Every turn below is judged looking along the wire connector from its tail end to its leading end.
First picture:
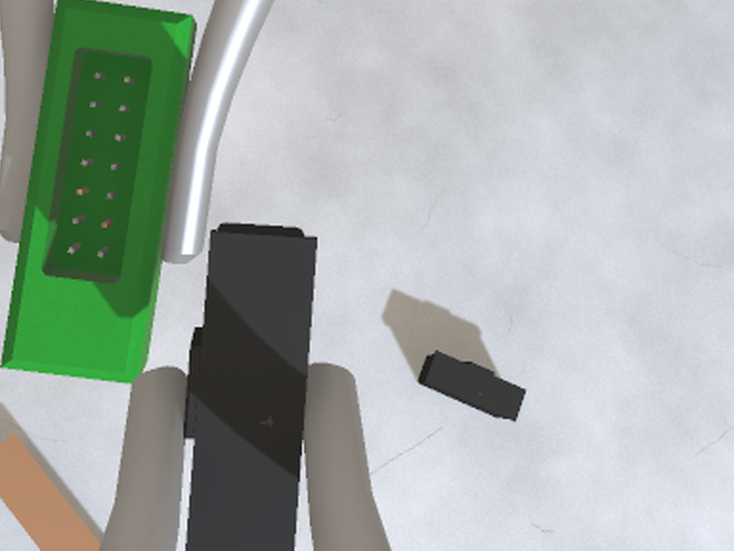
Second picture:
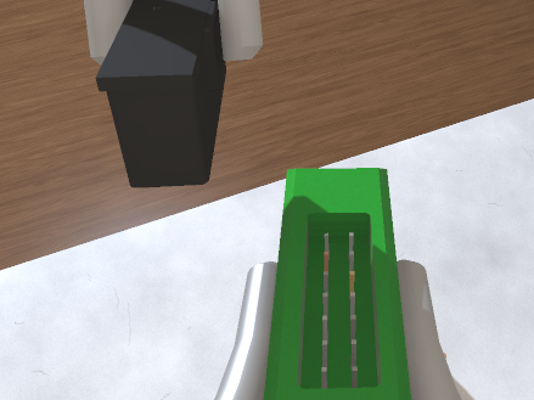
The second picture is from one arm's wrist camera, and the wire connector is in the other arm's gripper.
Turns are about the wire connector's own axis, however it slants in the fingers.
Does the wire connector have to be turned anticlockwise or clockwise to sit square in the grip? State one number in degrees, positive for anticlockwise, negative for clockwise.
5
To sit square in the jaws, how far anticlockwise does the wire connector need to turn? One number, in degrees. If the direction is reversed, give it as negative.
5
